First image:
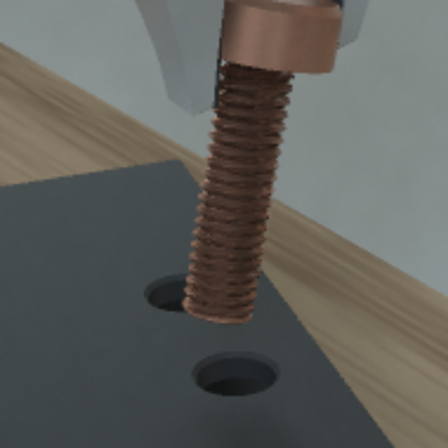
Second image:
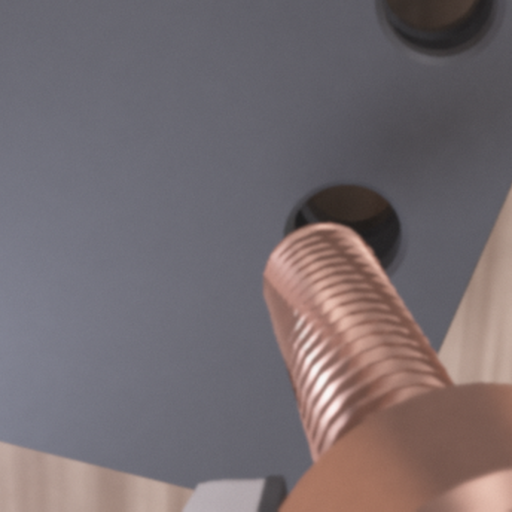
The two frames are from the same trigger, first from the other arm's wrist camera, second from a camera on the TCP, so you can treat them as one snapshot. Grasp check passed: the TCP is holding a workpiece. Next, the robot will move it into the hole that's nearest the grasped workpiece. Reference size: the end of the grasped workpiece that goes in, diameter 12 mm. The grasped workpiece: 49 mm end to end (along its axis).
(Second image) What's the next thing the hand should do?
Tilt the workpiece's tail end 15 degrees to the left and 4 degrees further from the camera, pivoting on its tip. Move the workpiece 2.6 mm to the right and 1.1 mm further from the camera. Then guide it straight in.
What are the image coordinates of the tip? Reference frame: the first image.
[216, 312]
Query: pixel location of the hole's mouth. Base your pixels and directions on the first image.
[236, 373]
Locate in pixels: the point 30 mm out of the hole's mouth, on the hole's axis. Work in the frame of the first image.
[231, 204]
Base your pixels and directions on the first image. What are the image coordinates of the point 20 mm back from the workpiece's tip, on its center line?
[237, 190]
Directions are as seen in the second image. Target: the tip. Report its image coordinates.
[318, 273]
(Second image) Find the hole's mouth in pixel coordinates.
[346, 238]
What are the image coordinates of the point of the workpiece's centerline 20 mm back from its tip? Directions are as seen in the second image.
[364, 374]
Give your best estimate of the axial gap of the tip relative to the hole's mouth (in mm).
11.5
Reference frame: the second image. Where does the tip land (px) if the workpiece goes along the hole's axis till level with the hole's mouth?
[326, 227]
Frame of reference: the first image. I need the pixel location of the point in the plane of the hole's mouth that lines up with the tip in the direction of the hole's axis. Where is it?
[219, 374]
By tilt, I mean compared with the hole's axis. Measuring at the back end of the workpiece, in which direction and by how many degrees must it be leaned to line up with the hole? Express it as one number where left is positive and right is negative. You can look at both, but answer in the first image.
+11°
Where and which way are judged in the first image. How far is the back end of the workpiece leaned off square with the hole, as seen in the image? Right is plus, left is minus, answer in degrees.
11°
